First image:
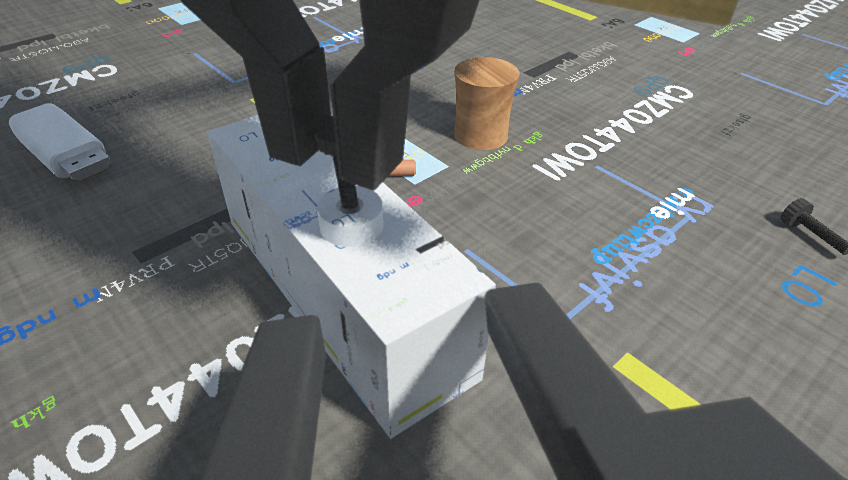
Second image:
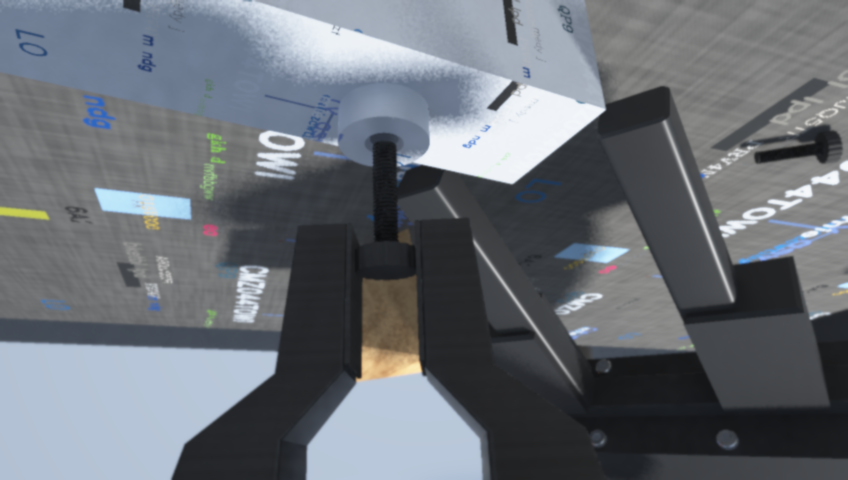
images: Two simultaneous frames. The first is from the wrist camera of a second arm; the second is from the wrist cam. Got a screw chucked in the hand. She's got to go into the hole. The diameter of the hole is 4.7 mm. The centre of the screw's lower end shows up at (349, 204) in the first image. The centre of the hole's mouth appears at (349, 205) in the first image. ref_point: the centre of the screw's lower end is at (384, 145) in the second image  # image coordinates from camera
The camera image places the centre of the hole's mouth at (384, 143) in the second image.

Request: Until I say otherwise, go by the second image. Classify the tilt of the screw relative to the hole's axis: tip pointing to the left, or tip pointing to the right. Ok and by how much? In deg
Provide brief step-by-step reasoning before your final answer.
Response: Tip at (384, 145)
20 mm back along its center line: (386, 264)
If it were straight, that would be at (385, 260)
The difference has a component of 1.0 px to the right
At about 6.69 px/mm, that's 1.0 / 6.69 = 0.1 mm
Its tail end leans asin(0.1 / 20) = 0° that way
Answer: 0°

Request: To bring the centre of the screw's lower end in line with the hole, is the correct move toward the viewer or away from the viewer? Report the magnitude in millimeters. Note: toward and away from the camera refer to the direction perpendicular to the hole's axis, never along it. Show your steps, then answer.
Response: The second image: tip at (384, 145), hole at (384, 143)
The first image: tip at (349, 204), hole at (349, 205)
Let g be the gap along the axis, d the offset away from the second image's camera, and s the offset to the right in the second image
s ≈ 0.1 mm
In the second image it looks 0.3 mm out along the axis: 0.84 g + 0.54 d = 0.3
In the first image it looks 0.2 mm out along the axis: 0.78 g - 0.48 d - 0.4 s = 0.2
Solving: g = 0.3 mm, d = 0.0 mm
Answer: 0.0 mm

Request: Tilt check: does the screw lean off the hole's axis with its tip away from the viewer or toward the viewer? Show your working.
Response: If it were straight, the screw would be seen about 57° from end-on
It's seen about 63° from end-on
Its tail end leans 63 - 57 = 6° away from the viewer, so its tip points toward the viewer
Answer: Toward
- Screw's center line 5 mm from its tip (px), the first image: (347, 188)
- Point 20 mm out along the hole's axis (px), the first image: (343, 129)
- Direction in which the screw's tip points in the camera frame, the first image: [0.03, 0.68, 0.73]
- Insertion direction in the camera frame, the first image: [-0.02, 0.74, 0.67]
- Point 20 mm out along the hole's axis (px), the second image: (385, 258)
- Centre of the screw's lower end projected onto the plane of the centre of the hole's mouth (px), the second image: (384, 144)
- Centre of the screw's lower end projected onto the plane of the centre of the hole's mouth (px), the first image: (350, 205)
